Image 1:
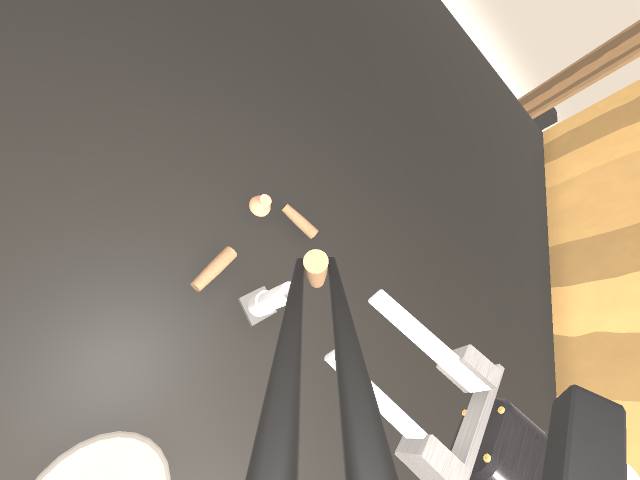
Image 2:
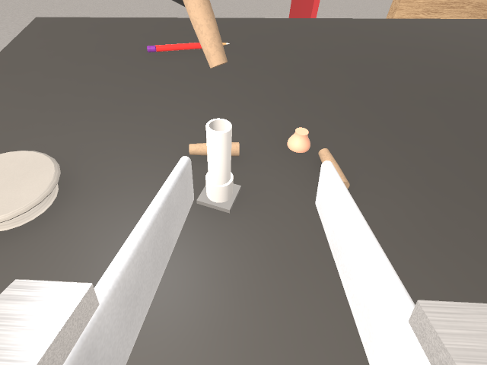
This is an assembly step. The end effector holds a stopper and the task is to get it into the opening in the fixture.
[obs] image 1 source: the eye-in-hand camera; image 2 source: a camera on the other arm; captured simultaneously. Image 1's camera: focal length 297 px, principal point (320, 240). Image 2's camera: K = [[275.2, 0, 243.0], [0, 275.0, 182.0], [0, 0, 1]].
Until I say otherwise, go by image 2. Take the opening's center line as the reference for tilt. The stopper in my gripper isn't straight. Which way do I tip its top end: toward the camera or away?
Toward the camera.
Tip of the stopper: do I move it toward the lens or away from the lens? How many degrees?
Away from the lens, 26°
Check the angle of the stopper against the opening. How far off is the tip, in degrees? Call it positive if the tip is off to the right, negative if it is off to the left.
+21°
